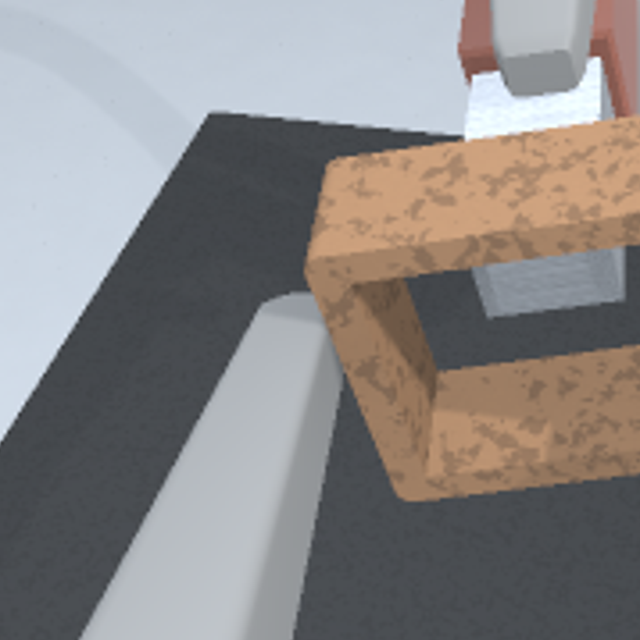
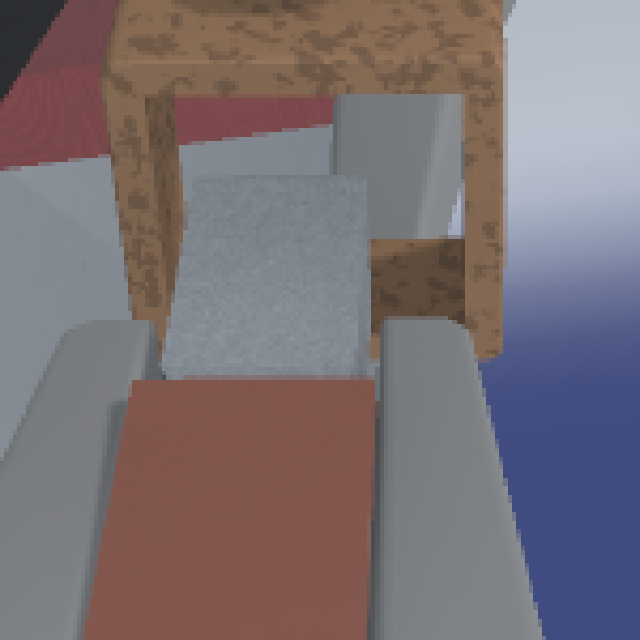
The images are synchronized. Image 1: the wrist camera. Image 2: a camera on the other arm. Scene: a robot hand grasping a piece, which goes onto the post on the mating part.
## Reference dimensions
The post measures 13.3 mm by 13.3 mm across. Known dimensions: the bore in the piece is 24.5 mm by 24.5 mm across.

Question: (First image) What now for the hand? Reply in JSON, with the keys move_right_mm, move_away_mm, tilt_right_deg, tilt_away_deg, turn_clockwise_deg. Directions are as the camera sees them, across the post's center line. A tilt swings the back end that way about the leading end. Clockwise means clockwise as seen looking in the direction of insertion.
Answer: {"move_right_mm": 0.4, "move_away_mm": 1.9, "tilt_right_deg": 0, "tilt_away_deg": 0, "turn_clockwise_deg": 0}
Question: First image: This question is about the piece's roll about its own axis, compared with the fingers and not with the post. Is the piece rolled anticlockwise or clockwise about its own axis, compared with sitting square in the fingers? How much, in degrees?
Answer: anticlockwise, 8°
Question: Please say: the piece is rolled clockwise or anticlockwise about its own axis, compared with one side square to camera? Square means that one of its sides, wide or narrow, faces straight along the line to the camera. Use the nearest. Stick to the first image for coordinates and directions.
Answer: anticlockwise
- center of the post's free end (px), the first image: [540, 273]
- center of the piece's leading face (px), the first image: [536, 263]
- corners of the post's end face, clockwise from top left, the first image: [479, 244], [580, 230], [599, 302], [502, 315]
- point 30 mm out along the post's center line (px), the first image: [524, 542]
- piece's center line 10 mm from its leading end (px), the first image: [532, 343]
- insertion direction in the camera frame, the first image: [-0.02, -0.61, 0.79]
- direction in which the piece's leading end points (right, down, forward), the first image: [-0.02, -0.61, 0.79]
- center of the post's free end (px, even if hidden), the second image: [286, 227]
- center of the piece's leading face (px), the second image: [311, 220]
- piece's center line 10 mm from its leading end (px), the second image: [317, 146]
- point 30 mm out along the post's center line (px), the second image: [307, 26]
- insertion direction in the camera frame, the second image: [0.00, 0.56, -0.83]
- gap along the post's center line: 0.7 mm
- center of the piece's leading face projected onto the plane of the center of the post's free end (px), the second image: [311, 226]
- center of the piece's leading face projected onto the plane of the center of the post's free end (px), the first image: [536, 258]
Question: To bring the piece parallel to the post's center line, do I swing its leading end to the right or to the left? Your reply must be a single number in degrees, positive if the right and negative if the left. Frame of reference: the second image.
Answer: 0
